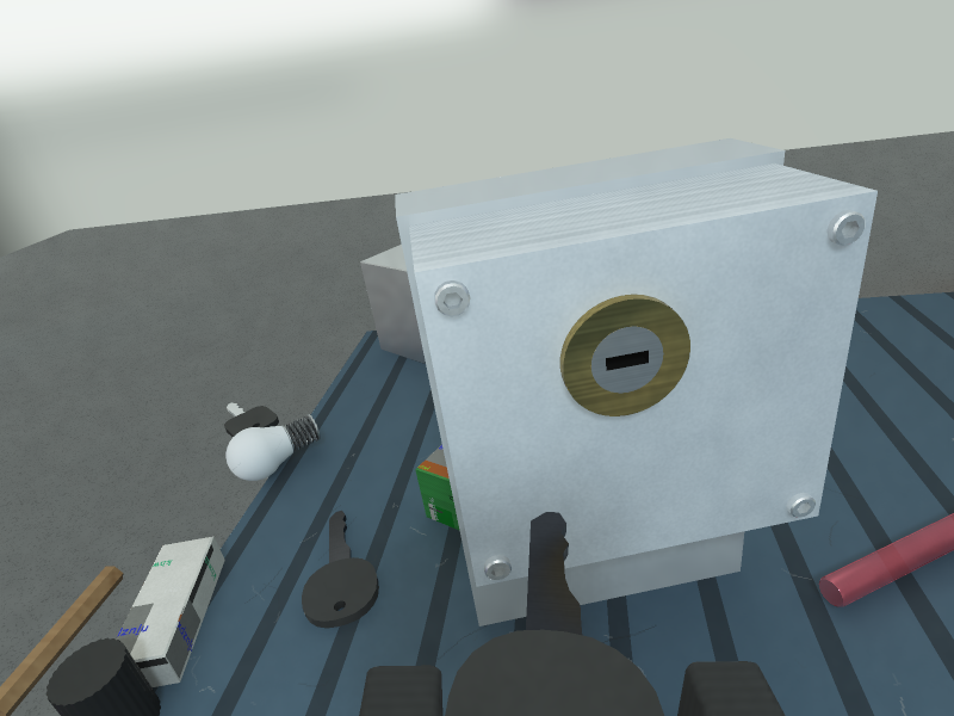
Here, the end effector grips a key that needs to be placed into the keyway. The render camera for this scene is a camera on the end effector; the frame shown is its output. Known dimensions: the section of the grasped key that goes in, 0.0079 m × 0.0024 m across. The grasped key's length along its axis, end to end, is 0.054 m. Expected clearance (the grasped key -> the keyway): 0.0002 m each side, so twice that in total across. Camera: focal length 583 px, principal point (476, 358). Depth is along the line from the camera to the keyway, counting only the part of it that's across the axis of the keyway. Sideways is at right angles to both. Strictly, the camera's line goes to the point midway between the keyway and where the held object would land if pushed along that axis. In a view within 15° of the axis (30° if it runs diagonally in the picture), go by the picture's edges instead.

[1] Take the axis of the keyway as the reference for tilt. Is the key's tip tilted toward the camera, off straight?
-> No.

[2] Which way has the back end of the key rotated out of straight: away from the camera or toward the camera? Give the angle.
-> Toward the camera, 11°

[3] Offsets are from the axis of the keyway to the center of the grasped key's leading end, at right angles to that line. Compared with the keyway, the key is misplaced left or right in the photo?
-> Left

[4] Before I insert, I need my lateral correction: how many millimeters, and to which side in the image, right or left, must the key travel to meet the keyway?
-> 25.7 mm, right

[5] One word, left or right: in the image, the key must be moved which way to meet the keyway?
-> right

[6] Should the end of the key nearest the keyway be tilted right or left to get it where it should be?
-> left

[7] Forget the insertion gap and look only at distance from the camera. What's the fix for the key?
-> Move it toward the camera.

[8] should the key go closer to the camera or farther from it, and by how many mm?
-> closer to the camera, 15.0 mm

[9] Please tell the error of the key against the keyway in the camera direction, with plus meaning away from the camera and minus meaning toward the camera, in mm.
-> +15.0 mm

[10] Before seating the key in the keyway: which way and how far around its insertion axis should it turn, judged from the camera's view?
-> counterclockwise 8°
